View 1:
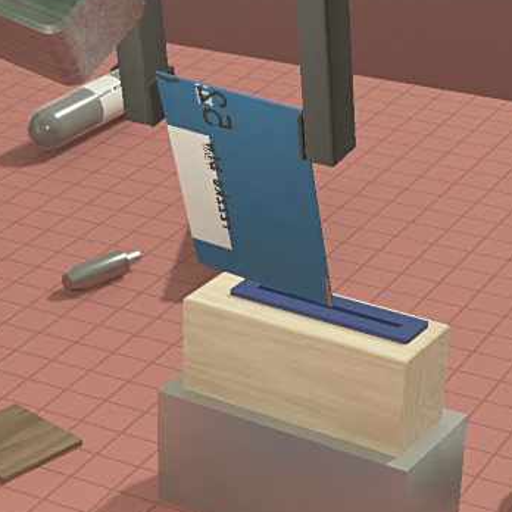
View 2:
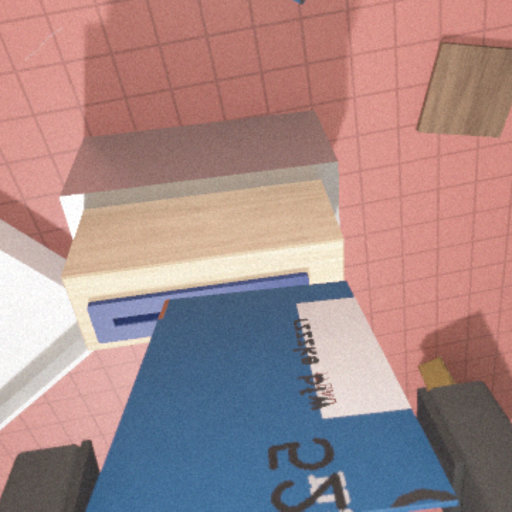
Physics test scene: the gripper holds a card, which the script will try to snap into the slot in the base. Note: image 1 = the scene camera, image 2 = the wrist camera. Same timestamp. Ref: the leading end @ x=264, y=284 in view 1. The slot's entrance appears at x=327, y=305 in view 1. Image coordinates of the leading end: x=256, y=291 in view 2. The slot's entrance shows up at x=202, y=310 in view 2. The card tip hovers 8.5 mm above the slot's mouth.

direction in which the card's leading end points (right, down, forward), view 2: [-0.05, -0.16, 0.99]
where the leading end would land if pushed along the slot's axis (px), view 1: x=263, y=306
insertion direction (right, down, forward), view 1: [0.03, 0.88, 0.48]
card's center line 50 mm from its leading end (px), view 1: x=243, y=176
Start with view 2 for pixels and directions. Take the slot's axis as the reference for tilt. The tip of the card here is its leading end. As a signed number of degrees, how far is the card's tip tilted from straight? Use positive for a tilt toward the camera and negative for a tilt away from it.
-21°
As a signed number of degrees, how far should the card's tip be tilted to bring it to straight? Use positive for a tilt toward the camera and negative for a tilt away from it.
+21°
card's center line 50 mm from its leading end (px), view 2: x=261, y=384
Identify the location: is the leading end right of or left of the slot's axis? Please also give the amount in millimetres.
right, 16.9 mm
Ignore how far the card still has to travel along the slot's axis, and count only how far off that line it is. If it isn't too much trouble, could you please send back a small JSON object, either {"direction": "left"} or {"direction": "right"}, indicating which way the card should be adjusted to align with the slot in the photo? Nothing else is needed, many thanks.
{"direction": "left"}
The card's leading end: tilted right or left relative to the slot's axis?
right
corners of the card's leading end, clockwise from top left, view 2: x=170, y=298, x=341, y=280, x=341, y=283, x=170, y=301
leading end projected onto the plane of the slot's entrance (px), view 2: x=253, y=272
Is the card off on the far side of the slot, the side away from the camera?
No
